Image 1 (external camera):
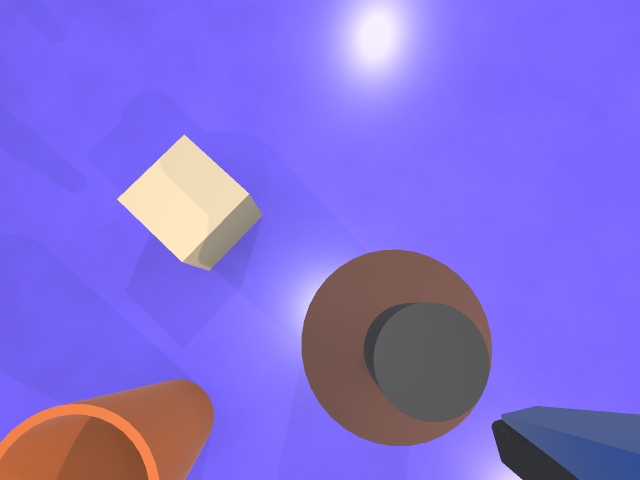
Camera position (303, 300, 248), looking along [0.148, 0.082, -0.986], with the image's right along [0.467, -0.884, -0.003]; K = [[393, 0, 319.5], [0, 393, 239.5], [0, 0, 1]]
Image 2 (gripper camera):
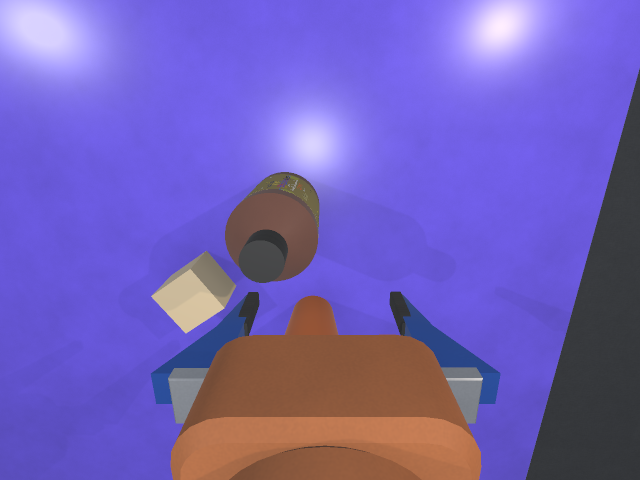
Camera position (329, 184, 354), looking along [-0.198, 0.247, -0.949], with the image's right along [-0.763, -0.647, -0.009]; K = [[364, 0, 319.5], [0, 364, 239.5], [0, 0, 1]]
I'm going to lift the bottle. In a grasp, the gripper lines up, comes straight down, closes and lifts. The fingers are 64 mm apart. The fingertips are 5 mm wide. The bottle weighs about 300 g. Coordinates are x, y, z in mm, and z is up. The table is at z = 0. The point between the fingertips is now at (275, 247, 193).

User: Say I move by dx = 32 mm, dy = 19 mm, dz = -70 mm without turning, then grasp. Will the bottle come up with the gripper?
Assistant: Yes
